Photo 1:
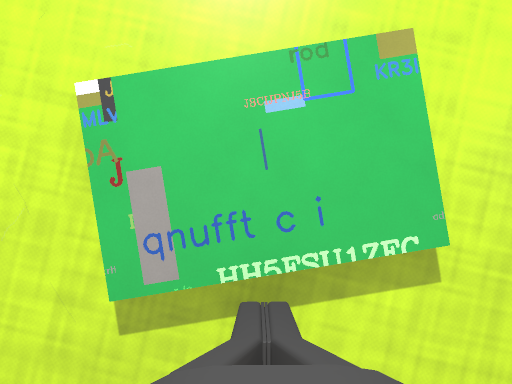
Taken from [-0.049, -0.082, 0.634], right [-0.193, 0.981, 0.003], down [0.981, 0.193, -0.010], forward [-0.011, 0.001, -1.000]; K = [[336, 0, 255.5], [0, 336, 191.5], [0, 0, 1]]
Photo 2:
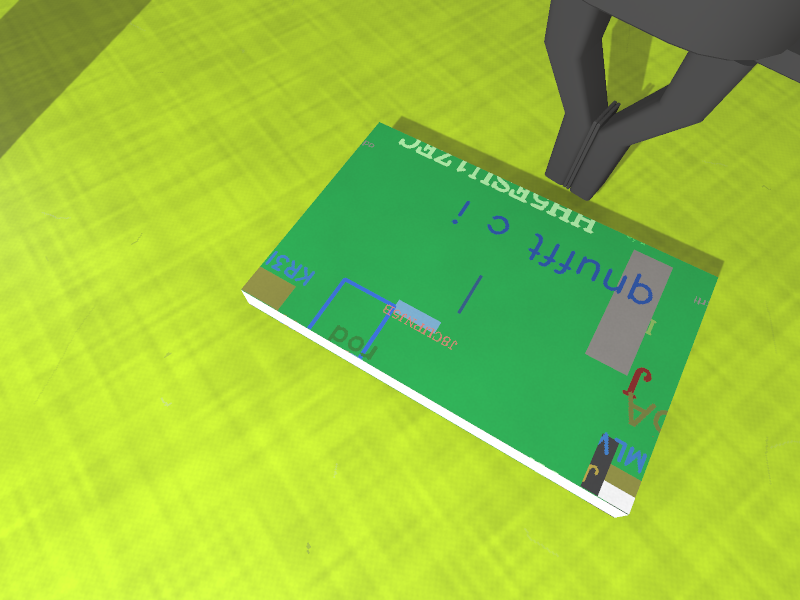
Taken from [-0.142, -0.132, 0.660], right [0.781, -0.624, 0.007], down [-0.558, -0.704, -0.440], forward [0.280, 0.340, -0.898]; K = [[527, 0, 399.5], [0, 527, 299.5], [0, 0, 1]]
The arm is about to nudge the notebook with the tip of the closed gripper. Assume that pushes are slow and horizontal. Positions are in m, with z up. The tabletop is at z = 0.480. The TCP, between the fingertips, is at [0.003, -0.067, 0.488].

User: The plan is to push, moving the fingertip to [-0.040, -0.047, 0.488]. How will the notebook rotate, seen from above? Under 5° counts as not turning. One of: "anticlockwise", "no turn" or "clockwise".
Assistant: anticlockwise

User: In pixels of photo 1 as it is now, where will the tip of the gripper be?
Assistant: [329, 230]

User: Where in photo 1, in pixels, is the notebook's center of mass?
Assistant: [261, 165]

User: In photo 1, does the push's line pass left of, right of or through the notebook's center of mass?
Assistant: Right of it

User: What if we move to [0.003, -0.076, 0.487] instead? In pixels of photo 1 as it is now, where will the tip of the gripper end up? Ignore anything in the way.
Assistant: [245, 315]
